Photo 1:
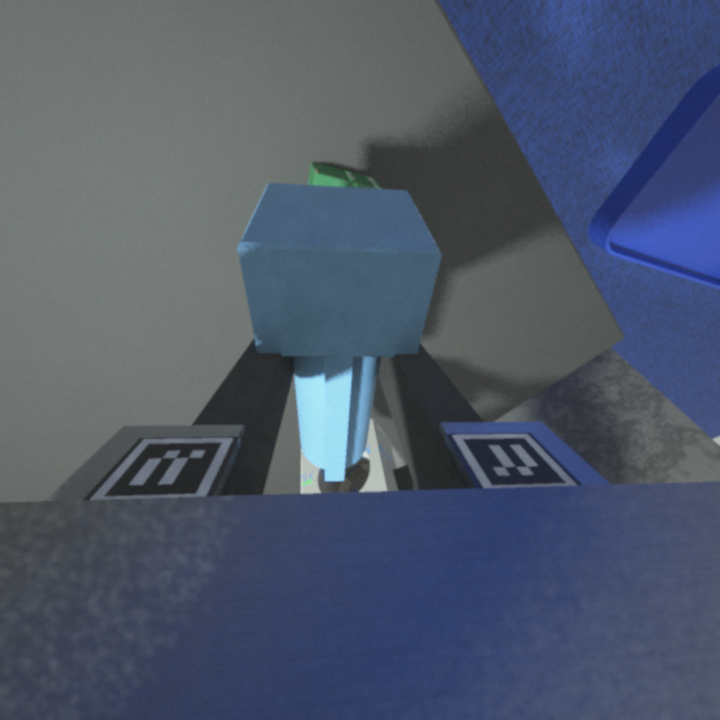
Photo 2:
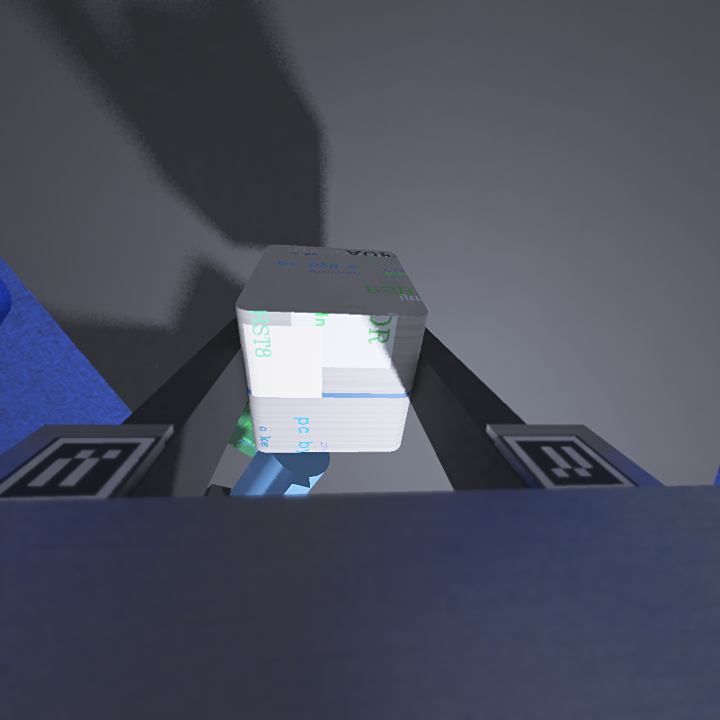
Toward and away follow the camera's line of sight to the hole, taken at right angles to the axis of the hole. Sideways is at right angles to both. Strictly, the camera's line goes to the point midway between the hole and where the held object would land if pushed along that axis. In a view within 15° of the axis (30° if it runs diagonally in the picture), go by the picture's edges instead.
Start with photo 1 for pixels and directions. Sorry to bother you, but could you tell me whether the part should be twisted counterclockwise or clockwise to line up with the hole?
Counterclockwise
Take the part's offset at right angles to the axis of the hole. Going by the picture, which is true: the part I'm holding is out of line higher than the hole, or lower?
higher
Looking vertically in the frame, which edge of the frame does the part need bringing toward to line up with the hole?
The bottom edge
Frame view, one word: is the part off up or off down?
up
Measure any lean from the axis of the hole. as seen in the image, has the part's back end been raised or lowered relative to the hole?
it's been raised.
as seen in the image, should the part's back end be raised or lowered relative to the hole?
it should be lowered.
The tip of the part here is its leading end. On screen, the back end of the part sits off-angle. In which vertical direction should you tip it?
Down
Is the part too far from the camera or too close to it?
Too close to the camera, by 8 mm.
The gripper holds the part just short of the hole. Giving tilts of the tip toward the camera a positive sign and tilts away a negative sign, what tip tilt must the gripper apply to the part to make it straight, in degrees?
+18°
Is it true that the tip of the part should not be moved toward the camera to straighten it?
No
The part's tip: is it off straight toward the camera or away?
Away, by 18°.
